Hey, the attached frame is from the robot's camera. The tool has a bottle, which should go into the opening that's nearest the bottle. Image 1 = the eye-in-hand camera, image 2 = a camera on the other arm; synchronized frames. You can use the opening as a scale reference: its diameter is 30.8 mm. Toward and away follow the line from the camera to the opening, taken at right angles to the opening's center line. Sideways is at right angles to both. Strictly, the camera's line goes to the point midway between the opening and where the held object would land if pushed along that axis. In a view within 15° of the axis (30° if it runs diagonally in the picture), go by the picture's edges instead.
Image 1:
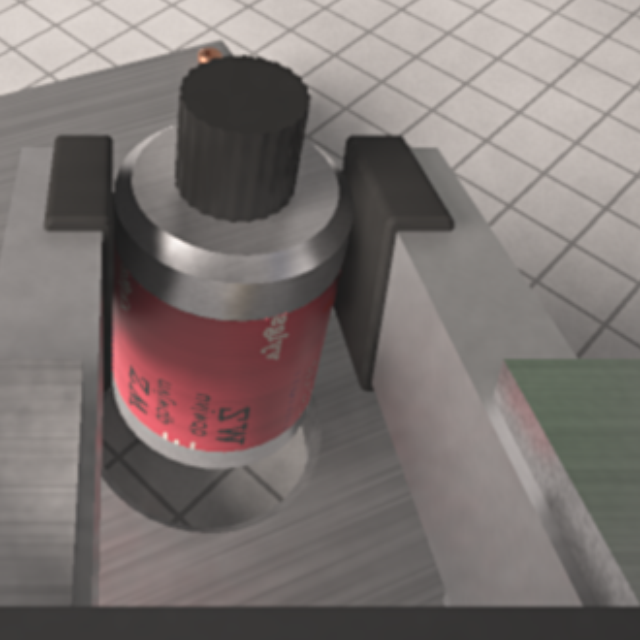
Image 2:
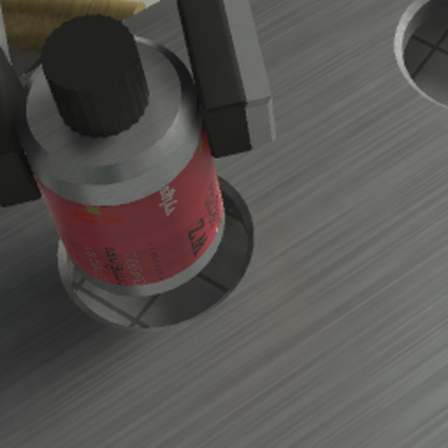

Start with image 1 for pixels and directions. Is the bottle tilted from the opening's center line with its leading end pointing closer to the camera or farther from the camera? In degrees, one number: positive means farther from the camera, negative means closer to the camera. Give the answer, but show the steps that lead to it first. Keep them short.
If it were straight, the bottle would be seen about 32° from end-on
It's seen about 35° from end-on
Its rear end leans 35 - 32 = 3° farther from the camera, so its leading end points closer to the camera
=> -3
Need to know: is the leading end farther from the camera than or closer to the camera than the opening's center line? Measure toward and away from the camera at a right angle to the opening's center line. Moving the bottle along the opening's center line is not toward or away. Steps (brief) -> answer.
Image 1: leading end at (209, 389), opening at (201, 417)
Image 2: leading end at (146, 229), opening at (156, 243)
Let g be the gap along the axis, d the offset away from image 1's camera, and s the offset to the right in image 1
s ≈ 0.6 mm
In image 1 it looks 3.9 mm out along the axis: 0.51 g + 0.86 d = 3.9
In image 2 it looks 2.6 mm out along the axis: 0.54 g - 0.81 d + 0.22 s = 2.6
Solving: g = 6.0 mm, d = 1.0 mm
=> Farther
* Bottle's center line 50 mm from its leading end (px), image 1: (243, 101)
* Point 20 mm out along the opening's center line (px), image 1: (212, 335)
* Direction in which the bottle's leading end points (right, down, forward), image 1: [0.00, 0.74, 0.67]
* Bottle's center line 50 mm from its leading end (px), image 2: (89, 56)
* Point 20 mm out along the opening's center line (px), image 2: (136, 178)
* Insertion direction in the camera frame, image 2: [0.02, 0.61, 0.79]
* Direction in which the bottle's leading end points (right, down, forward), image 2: [0.01, 0.58, 0.82]
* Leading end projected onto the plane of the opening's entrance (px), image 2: (152, 248)
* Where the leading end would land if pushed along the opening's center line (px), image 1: (206, 412)
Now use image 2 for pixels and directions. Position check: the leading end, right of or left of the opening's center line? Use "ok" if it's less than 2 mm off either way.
ok
